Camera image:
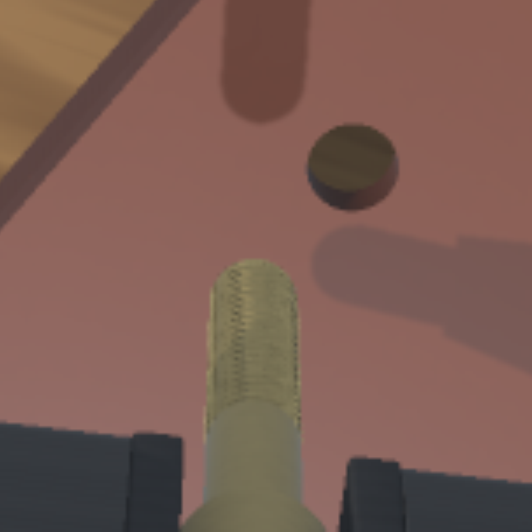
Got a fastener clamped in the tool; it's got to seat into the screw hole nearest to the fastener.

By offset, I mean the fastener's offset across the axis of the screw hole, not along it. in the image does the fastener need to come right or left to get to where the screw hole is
right
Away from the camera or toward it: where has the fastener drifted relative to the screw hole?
Away from it
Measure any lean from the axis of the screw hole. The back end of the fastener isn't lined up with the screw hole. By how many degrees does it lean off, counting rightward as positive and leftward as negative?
-2°
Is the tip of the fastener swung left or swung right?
It's swung right.
